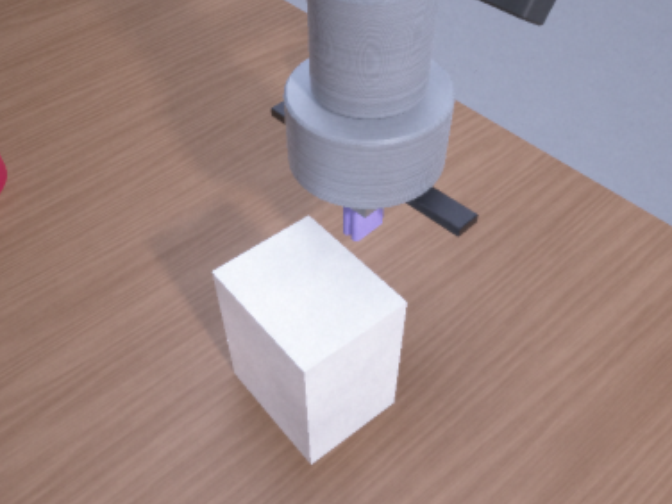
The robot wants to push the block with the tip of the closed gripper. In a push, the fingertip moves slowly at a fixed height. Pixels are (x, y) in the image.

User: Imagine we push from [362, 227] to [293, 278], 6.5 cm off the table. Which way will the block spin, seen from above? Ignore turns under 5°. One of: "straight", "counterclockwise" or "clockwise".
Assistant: counterclockwise
